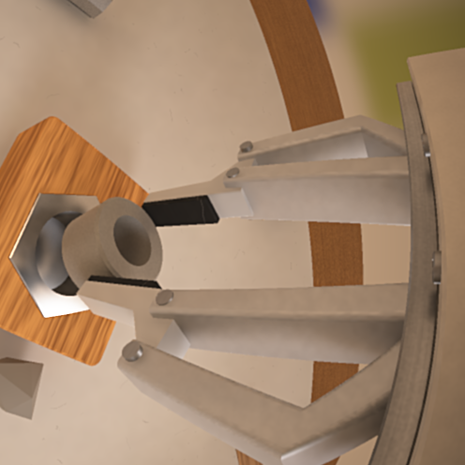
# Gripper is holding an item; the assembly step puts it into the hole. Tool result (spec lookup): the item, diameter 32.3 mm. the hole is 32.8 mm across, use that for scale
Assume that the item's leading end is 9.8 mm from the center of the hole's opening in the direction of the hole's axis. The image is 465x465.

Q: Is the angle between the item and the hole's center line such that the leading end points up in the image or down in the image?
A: Down

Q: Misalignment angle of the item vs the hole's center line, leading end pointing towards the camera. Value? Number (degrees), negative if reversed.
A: 2

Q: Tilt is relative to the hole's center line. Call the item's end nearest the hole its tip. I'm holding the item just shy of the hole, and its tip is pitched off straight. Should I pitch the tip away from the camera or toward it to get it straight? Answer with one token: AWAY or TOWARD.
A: AWAY

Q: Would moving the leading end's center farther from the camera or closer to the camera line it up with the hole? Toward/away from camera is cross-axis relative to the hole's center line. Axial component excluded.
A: Closer

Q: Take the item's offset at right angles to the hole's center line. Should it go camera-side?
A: Yes.

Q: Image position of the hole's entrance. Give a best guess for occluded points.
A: [72, 253]

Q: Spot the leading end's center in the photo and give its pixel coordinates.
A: [97, 256]

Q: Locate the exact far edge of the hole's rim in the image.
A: [104, 254]

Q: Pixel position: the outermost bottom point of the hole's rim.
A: [71, 296]

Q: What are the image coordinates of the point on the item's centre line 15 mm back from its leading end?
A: [125, 243]

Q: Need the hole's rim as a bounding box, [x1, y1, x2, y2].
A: [35, 211, 104, 296]

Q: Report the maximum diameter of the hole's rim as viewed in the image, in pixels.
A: 85 px

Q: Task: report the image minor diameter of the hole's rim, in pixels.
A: 69 px

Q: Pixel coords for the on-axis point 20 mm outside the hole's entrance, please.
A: [106, 254]

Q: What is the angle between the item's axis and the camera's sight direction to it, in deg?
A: 45°

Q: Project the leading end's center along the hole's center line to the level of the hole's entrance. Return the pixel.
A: [81, 256]
